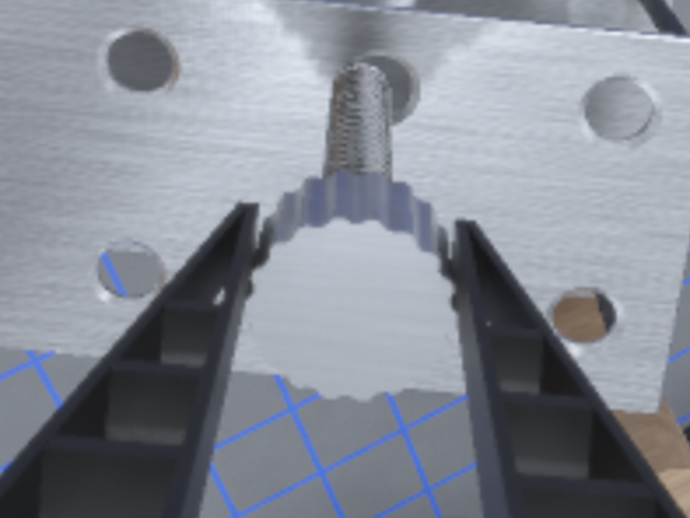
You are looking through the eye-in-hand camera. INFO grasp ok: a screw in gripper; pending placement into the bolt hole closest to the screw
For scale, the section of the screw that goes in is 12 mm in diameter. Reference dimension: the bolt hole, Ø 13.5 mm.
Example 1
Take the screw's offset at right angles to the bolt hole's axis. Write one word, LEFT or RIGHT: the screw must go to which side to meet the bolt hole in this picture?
RIGHT
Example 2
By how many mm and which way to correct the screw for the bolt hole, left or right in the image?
3.6 mm right
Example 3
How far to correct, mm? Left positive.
-3.6 mm
